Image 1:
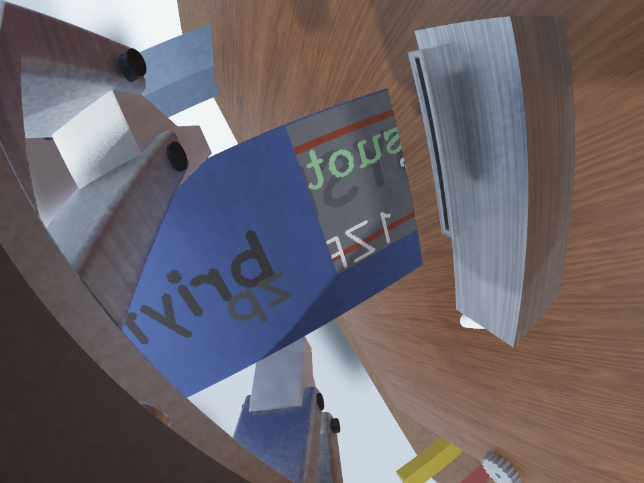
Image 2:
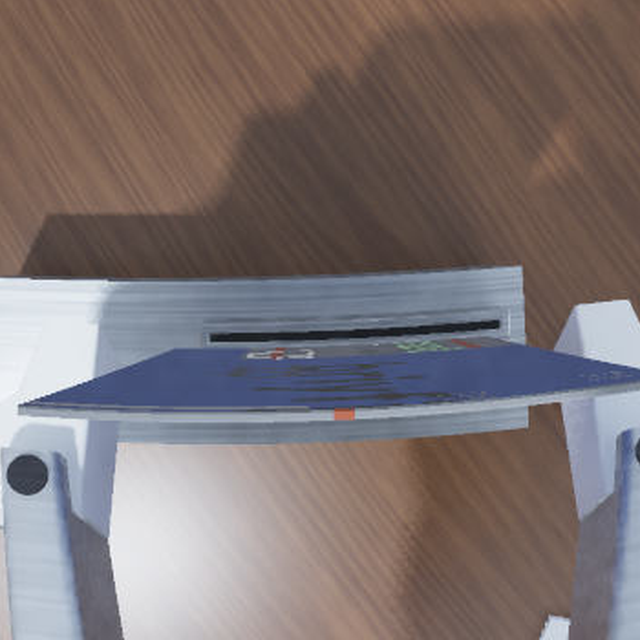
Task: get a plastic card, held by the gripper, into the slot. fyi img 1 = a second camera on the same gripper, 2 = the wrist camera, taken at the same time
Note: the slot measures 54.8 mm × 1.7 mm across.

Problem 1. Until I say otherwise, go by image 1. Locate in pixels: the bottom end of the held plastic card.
x=409, y=185

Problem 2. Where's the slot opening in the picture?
x=435, y=152

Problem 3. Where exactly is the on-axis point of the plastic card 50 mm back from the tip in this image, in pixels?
x=238, y=274

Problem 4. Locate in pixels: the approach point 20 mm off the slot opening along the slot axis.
x=382, y=178

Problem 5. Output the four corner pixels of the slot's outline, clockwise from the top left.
x=413, y=60, x=418, y=60, x=447, y=230, x=444, y=229

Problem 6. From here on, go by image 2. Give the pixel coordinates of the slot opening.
x=355, y=334

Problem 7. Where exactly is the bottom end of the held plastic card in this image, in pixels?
x=330, y=348

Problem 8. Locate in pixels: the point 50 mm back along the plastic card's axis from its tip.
x=338, y=374

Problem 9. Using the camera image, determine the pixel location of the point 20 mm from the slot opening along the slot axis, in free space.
x=361, y=344

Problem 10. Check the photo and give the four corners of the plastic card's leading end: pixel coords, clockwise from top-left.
x=182, y=348, x=477, y=336, x=477, y=341, x=182, y=353

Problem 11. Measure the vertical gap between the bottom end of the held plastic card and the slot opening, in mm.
13 mm

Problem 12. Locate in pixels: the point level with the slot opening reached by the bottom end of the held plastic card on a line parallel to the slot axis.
x=329, y=341

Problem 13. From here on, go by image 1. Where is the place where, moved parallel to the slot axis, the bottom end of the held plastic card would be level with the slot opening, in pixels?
x=440, y=168

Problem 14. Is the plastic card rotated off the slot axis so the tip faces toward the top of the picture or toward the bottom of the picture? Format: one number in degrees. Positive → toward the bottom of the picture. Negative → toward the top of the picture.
+1

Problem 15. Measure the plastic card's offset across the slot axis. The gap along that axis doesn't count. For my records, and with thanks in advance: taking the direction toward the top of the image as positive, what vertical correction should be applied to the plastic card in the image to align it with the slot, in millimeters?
+5 mm

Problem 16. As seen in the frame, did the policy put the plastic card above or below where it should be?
Below

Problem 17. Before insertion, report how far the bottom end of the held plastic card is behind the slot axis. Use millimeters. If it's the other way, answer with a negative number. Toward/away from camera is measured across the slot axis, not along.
+1

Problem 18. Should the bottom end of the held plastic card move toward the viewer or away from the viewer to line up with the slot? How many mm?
toward, 1 mm

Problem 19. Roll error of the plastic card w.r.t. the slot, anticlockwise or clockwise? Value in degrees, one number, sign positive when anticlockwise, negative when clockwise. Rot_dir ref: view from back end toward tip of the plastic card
0

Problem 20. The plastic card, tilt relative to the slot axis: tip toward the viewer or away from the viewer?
toward

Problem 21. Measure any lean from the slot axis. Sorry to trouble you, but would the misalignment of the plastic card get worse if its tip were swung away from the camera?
No

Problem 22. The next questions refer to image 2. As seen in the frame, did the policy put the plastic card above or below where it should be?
Below

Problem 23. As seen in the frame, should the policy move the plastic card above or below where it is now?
Above
